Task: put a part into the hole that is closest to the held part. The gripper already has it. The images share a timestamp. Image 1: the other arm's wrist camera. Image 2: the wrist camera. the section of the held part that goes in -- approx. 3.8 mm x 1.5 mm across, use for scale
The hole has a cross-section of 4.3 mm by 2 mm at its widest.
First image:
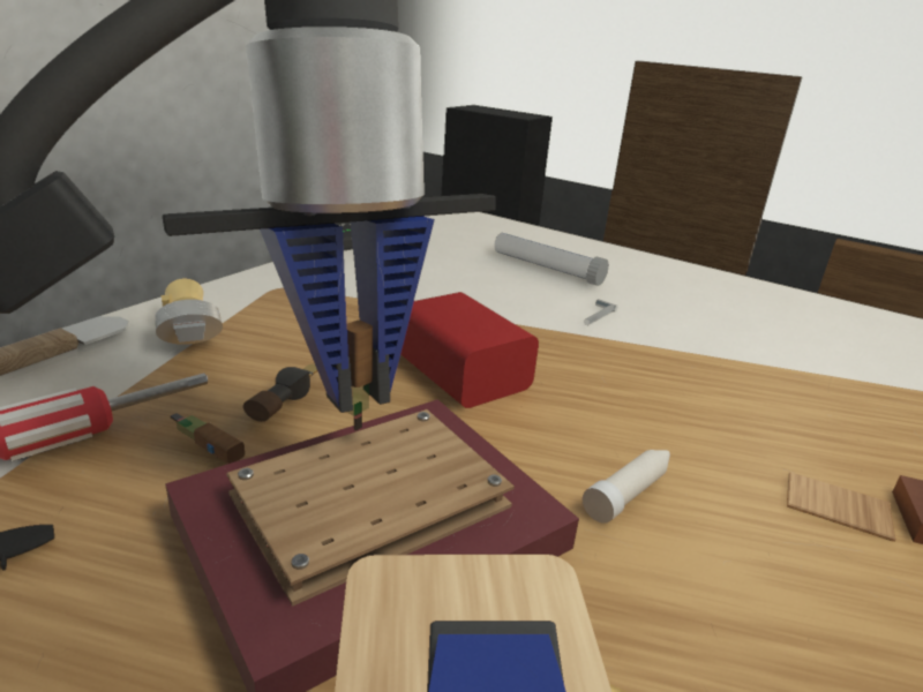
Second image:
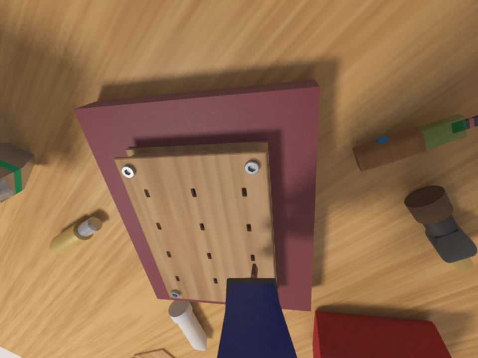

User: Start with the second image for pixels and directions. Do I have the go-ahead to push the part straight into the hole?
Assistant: Not yet. Twist the part 14 degrees clockwise, as seen from its rear end. Move the part 1.7 mm left and 2.7 mm away from the camera. Then slide it straight in.
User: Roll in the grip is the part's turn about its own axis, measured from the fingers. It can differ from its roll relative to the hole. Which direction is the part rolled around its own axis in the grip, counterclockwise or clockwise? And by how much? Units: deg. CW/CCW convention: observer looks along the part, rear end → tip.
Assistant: Can't tell exactly from this view: probably between 16 degrees counterclockwise and 46 degrees counterclockwise. I'd look again from closer, or from another side.
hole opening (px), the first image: (365, 443)
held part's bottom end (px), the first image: (358, 428)
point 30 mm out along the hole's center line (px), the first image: (365, 380)
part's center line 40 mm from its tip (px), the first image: (357, 341)
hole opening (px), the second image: (252, 257)
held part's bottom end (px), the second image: (255, 266)
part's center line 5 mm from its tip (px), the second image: (254, 275)
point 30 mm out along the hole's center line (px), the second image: (243, 320)
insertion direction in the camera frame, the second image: [0.16, -0.50, 0.85]
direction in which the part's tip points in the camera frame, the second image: [0.16, -0.50, 0.85]
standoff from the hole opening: 7.0 mm
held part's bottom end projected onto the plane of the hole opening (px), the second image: (256, 254)
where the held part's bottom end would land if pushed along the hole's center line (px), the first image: (358, 442)
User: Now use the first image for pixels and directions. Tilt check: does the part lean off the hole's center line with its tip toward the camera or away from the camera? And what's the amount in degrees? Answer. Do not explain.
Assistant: 0 degrees
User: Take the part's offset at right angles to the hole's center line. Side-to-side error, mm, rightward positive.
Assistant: -3.1 mm
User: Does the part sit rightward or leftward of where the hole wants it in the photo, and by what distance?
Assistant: Leftward, 3.1 mm
